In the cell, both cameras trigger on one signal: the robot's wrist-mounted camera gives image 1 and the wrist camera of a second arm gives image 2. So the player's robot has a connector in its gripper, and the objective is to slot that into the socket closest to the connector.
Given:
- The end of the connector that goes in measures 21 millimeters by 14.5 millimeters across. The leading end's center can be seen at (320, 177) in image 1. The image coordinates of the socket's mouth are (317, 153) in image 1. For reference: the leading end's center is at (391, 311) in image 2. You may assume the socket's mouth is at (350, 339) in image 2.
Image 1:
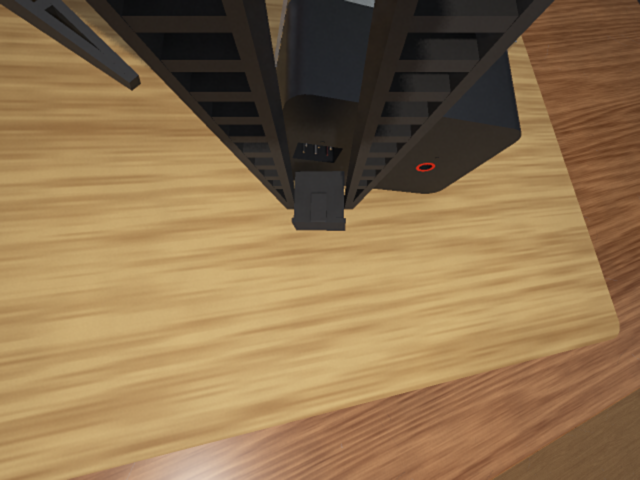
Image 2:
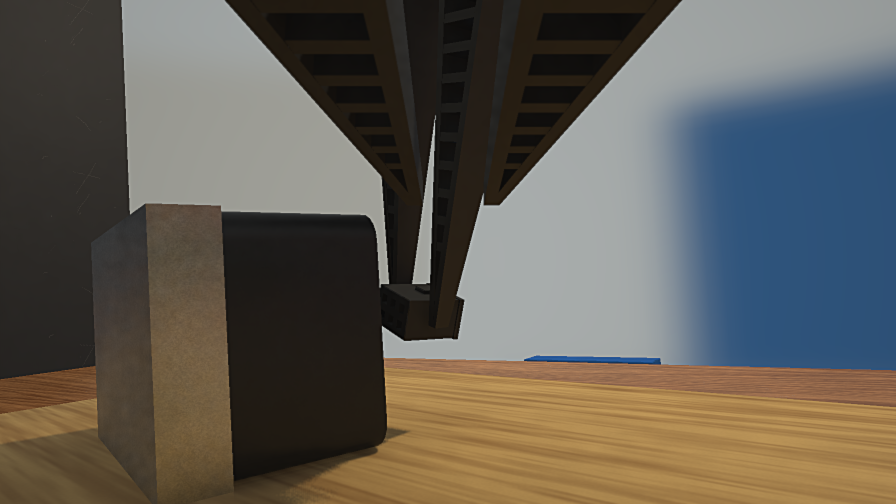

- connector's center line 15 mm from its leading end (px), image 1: (320, 209)
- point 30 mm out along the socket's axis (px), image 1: (316, 212)
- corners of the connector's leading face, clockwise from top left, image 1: (295, 171), (344, 170), (344, 183), (299, 183)
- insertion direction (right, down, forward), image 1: [0.00, -0.97, 0.25]
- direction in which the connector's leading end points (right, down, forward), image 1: [0.02, -0.98, 0.20]
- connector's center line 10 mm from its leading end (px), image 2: (415, 310)
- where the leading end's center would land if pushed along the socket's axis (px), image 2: (350, 315)
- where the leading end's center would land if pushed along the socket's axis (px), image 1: (320, 144)
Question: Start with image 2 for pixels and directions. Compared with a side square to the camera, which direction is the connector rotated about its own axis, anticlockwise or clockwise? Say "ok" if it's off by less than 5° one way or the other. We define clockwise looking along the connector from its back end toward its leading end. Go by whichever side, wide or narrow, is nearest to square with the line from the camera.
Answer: anticlockwise
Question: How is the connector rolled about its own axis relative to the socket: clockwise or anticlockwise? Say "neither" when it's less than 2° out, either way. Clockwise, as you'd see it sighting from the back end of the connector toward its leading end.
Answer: anticlockwise
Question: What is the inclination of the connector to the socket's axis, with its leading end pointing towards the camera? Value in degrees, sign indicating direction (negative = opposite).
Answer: 0
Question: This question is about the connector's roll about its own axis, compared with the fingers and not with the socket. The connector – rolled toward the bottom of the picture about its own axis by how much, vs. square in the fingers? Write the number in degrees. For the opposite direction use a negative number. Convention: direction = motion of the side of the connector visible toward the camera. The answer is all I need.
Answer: +4
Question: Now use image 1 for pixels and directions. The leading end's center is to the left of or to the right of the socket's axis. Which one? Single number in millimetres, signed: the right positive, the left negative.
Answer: +1.7
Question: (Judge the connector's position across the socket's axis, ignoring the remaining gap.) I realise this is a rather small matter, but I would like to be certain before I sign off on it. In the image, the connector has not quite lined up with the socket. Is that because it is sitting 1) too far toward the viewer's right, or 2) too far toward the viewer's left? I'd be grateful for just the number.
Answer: 1
